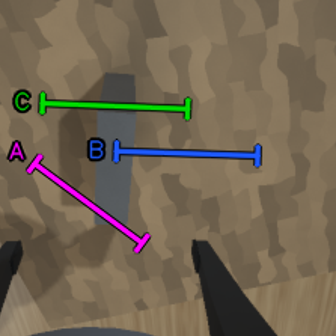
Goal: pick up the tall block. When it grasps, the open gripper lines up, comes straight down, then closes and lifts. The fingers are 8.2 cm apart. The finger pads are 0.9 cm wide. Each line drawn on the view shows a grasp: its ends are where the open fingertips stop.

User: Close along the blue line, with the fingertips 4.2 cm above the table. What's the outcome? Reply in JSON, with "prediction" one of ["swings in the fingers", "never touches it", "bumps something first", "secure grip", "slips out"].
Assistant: {"prediction": "bumps something first"}
